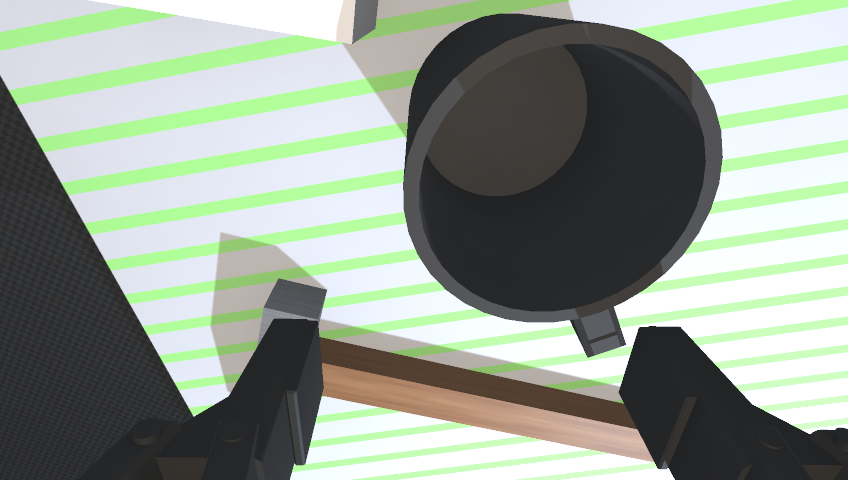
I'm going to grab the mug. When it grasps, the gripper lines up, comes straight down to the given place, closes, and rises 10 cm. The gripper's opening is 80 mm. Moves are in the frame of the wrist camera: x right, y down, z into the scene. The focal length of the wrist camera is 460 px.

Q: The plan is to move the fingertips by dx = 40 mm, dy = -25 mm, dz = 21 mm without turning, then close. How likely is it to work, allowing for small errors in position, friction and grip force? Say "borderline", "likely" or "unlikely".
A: unlikely

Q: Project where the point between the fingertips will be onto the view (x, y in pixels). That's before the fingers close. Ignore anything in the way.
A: (597, 257)
